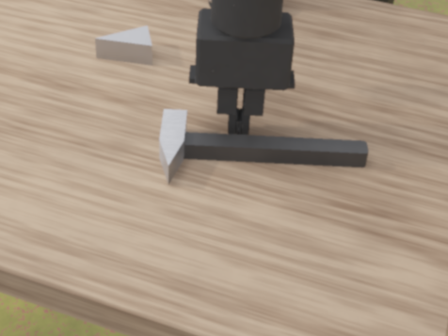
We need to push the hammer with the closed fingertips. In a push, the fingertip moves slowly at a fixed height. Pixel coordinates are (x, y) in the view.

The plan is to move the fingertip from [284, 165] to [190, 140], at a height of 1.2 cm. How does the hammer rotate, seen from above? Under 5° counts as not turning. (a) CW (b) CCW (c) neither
b
